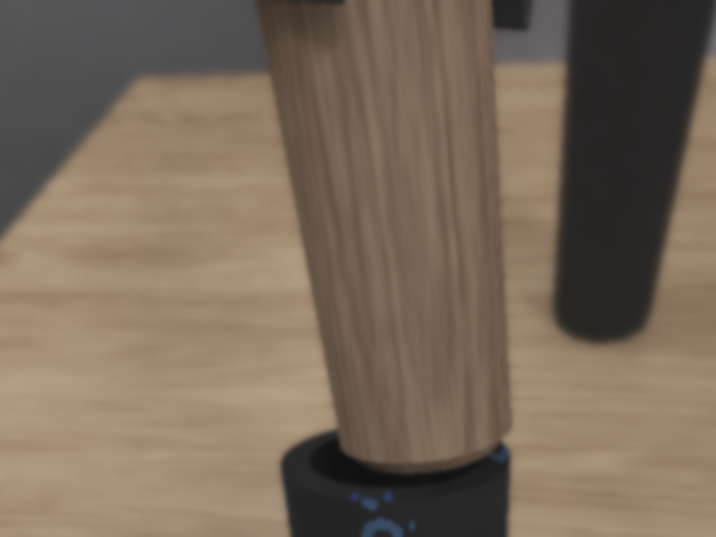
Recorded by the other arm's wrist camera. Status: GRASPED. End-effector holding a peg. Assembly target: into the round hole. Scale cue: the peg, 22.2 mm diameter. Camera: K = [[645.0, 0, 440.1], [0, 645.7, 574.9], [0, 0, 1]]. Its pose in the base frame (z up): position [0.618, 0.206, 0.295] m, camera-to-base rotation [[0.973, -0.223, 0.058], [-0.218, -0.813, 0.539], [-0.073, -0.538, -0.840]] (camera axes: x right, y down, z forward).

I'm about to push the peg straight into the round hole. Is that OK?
Not yet. Swing the peg's rear end 5° right, pivoting on its tip. Shift the peg 0.42 cm left and 0.21 cm away from the camera. Then slide it straight in.
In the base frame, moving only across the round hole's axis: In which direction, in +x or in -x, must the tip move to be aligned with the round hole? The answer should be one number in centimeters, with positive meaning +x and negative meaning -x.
-0.39
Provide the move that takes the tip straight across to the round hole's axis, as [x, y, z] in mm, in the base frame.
[-3.9, 2.6, -0.6]
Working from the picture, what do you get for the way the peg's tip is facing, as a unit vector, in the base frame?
[-0.06, -0.45, -0.89]
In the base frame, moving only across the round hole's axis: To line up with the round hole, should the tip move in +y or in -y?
+y
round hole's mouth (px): (396, 454)
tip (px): (427, 446)
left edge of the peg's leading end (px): (358, 454)
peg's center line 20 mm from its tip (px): (407, 279)
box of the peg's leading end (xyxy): [359, 423, 497, 473]
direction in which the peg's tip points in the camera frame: [0.11, 0.86, 0.51]
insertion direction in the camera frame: [0.01, 0.86, 0.50]
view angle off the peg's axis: 71°
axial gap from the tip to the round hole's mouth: 0.17 cm
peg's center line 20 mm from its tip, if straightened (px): (423, 277)
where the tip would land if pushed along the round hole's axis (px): (428, 458)
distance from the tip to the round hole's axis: 0.47 cm
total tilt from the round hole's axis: 5°
